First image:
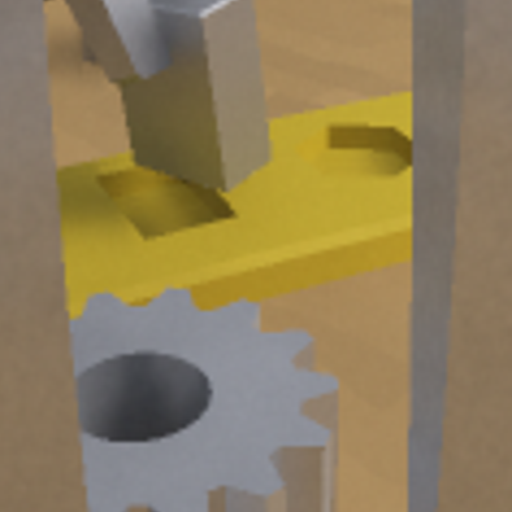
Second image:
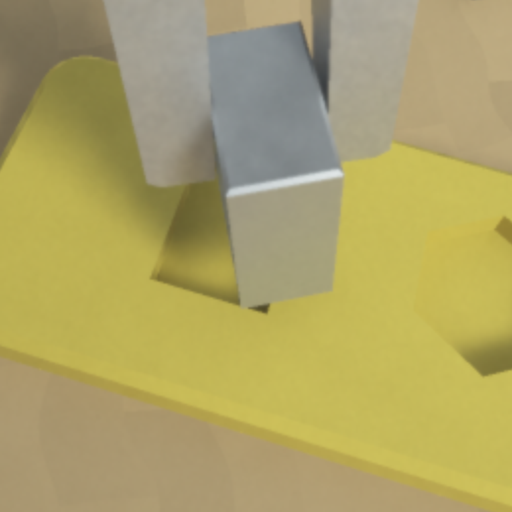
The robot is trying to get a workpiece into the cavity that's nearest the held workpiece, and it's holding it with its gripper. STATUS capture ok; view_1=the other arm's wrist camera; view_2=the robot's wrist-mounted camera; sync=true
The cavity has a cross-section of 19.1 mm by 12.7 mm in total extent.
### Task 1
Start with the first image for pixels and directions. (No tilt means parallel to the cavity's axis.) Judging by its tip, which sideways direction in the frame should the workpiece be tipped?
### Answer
Left
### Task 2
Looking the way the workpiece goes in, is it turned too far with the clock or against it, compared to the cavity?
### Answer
Against it
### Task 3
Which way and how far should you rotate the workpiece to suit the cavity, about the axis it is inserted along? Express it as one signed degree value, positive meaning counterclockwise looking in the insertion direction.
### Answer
-27°
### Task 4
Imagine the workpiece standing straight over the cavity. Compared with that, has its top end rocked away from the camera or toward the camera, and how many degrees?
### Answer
Toward the camera, 3 degrees.
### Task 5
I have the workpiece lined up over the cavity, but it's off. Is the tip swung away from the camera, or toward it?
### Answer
Away from the camera.
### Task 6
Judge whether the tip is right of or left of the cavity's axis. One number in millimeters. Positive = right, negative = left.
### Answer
5.1
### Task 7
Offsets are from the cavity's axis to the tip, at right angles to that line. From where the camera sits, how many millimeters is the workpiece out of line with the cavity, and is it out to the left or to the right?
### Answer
5.1 mm, to the right
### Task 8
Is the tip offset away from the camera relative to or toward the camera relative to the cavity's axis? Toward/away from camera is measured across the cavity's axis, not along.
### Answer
toward
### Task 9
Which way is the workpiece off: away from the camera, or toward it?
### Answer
toward
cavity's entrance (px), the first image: (164, 195)
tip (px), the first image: (202, 164)
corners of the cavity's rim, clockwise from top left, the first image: (94, 177), (182, 156), (239, 215), (144, 240)
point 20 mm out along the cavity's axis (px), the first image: (154, 51)
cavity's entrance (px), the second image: (235, 215)
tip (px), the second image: (271, 230)
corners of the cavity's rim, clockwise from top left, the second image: (207, 129), (312, 158), (267, 314), (149, 278)
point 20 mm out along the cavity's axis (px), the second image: (245, 119)
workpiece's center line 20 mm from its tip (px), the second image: (267, 125)
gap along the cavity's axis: 4.6 mm
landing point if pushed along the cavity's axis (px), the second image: (268, 248)
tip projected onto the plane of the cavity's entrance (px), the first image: (204, 196)
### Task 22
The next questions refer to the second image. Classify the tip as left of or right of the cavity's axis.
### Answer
right
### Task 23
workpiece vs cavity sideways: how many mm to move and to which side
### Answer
4.1 mm, left
